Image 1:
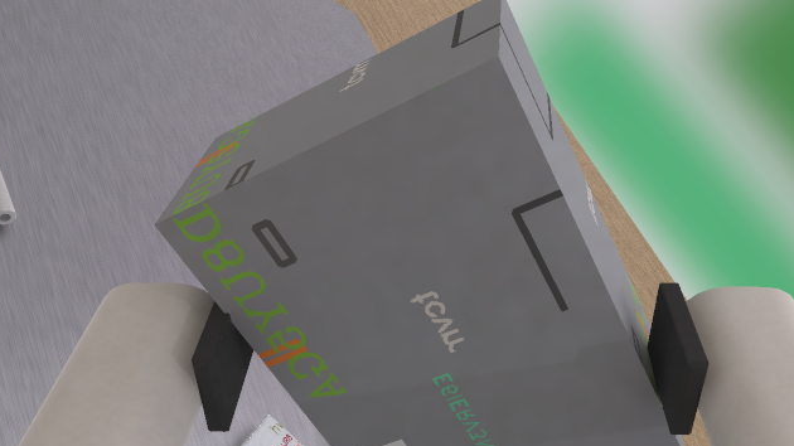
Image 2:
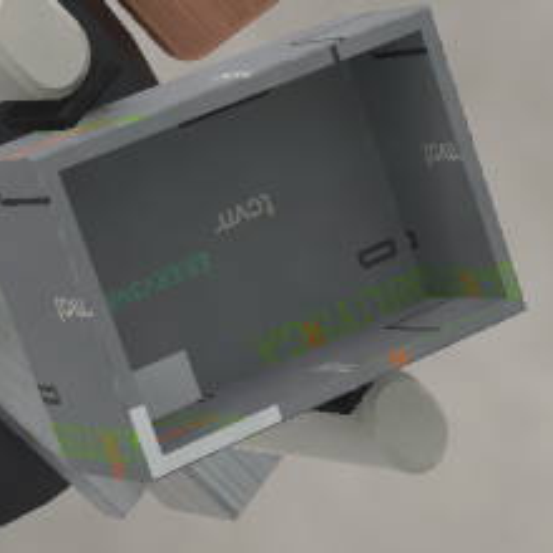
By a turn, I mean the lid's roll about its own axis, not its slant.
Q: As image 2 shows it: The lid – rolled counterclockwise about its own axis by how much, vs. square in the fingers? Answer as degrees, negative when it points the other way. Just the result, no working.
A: -27
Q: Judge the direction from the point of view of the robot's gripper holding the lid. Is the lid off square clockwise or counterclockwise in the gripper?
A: counterclockwise
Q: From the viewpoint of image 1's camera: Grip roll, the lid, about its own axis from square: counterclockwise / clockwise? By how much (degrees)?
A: 27° counterclockwise
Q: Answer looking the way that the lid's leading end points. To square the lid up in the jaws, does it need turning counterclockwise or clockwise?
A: clockwise
